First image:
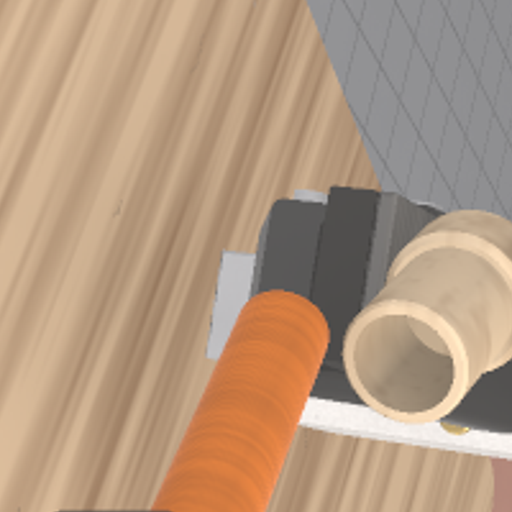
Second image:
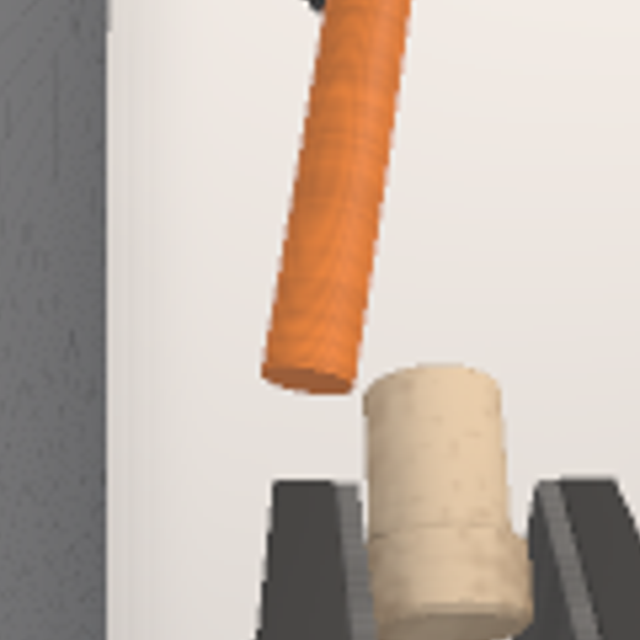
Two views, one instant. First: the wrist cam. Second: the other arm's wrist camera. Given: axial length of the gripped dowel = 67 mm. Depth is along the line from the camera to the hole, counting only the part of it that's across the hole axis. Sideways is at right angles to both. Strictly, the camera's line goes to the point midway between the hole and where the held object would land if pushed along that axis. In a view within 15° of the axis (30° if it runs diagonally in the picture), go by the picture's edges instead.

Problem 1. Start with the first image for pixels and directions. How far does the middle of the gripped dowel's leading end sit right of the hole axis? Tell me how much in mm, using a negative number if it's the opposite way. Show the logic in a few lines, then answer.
Leading end at (283, 331), hole at (403, 364)
Gap along the axis ≈ 2.4 mm
Pushed straight in, it lands at (292, 322)
Its miss has a component of 108.9 px left
Scale that way ≈ 9.76 px/mm
Offset = 108.9 / 9.76 = 11.2 mm
Answer: -11.2
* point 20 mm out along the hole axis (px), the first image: (329, 447)
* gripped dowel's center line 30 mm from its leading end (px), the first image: (211, 503)
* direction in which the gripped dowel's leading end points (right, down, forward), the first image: [0.22, -0.54, 0.81]
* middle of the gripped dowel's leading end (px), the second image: (307, 381)
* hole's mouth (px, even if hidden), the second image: (431, 391)
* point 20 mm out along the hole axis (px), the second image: (419, 216)
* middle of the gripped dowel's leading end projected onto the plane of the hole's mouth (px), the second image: (308, 403)
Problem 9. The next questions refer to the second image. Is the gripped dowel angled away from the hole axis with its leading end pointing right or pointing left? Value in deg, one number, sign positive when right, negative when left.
-11
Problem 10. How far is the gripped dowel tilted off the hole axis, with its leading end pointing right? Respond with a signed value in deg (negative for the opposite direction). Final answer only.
-11
